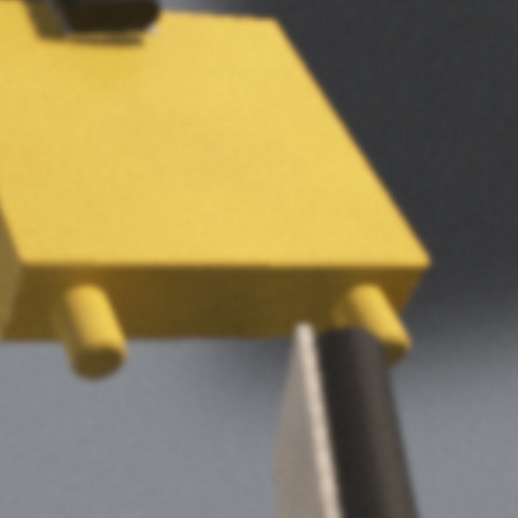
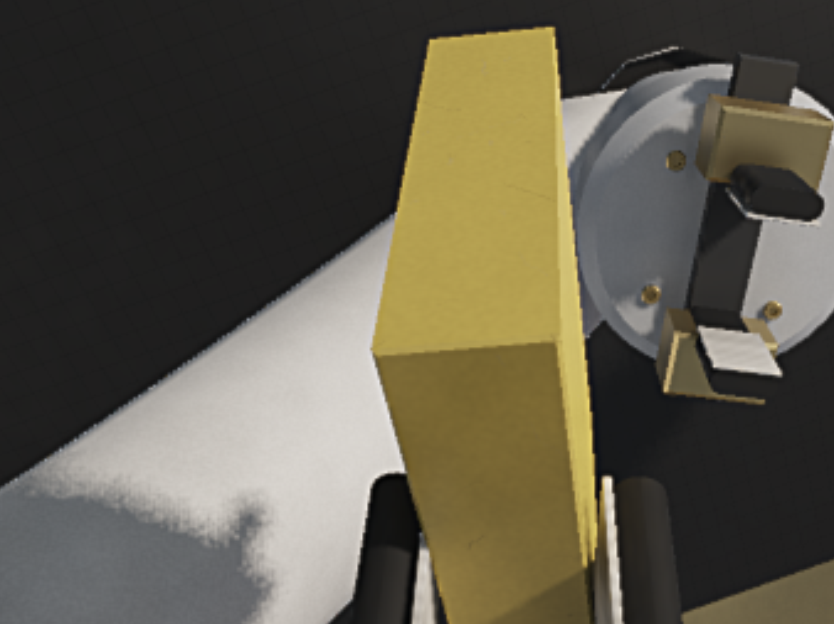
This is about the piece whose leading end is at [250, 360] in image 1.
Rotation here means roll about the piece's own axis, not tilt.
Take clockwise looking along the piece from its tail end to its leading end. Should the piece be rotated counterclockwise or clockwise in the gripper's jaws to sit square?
clockwise
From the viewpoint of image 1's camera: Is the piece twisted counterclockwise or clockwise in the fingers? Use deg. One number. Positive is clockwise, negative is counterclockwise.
8
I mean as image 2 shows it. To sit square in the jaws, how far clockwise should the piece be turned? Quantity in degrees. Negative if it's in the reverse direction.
8
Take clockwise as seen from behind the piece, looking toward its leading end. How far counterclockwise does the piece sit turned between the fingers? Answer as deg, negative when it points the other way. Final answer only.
8
